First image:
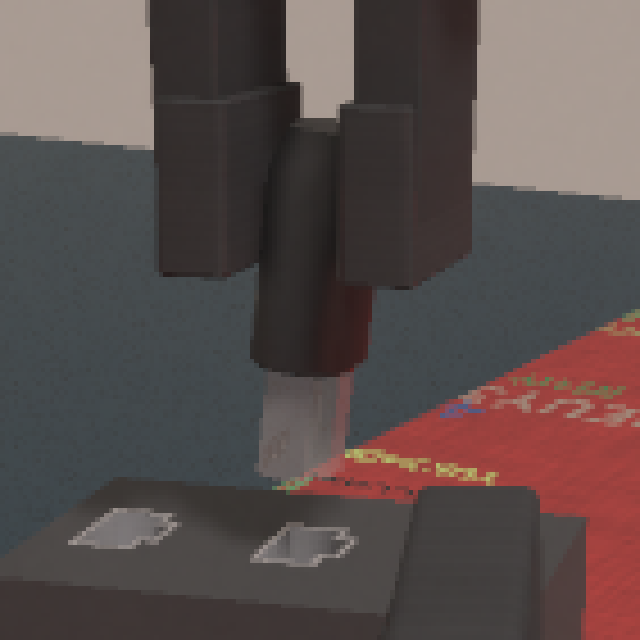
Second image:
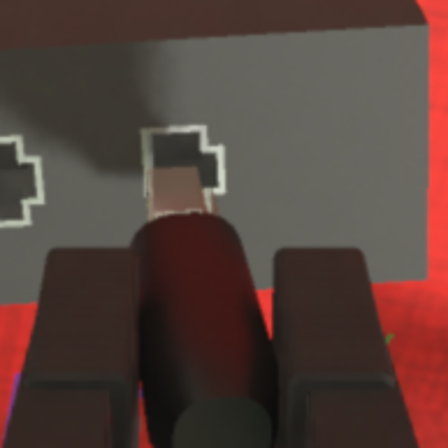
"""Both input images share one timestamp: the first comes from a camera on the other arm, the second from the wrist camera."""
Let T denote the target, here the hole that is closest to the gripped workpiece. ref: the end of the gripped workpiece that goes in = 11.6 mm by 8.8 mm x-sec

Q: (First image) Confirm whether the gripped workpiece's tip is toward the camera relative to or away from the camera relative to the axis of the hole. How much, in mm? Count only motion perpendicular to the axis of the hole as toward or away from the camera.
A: Away, 0.9 mm
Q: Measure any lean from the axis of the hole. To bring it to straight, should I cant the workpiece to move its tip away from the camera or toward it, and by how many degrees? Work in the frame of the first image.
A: Tip toward the camera, 2°
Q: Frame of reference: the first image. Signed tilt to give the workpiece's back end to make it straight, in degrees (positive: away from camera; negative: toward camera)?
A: +2°
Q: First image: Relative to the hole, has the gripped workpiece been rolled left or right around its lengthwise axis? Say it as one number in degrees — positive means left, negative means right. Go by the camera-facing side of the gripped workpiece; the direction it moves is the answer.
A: +3
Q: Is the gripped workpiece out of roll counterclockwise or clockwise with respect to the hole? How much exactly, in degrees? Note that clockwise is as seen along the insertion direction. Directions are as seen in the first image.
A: Clockwise, 3°
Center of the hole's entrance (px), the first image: [300, 544]
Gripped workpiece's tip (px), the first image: [297, 467]
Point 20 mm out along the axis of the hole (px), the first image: [301, 400]
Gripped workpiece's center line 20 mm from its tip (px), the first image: [312, 323]
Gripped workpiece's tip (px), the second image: [171, 206]
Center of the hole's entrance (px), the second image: [176, 172]
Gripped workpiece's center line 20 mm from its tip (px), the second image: [189, 291]
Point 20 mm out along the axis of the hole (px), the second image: [178, 249]
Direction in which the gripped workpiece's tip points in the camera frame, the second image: [-0.12, -0.32, 0.94]
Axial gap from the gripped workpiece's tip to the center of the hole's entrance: 10.4 mm
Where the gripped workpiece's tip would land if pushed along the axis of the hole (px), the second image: [170, 168]
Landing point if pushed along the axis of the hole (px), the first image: [296, 542]
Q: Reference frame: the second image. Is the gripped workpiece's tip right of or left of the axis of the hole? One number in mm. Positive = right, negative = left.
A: -0.8
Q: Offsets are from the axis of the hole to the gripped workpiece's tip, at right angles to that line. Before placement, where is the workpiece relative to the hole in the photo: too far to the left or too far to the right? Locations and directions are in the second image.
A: It's too far to the left.
